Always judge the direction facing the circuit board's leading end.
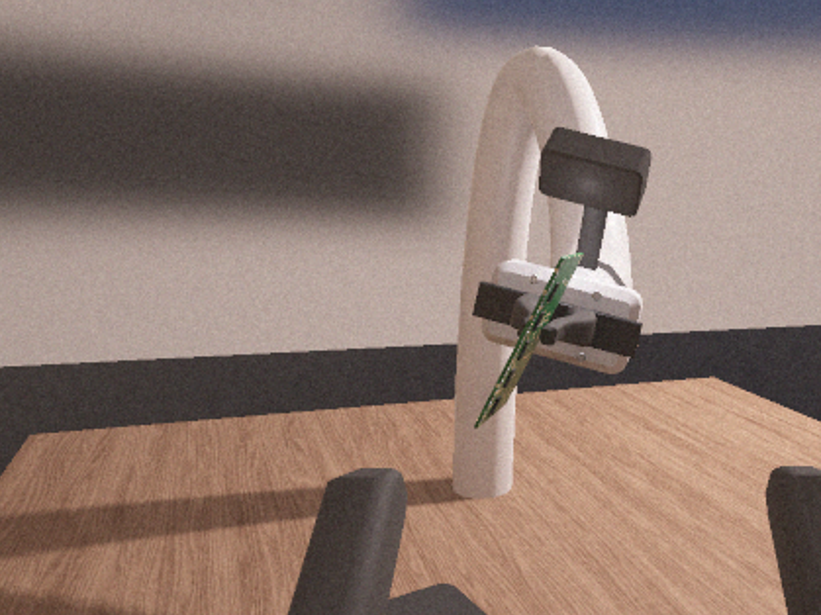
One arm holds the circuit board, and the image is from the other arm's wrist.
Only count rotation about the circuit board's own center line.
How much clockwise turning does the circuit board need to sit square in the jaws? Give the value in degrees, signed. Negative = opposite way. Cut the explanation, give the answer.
-14
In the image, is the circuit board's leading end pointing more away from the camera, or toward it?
toward
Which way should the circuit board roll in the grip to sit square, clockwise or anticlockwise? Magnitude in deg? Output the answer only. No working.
14° anticlockwise
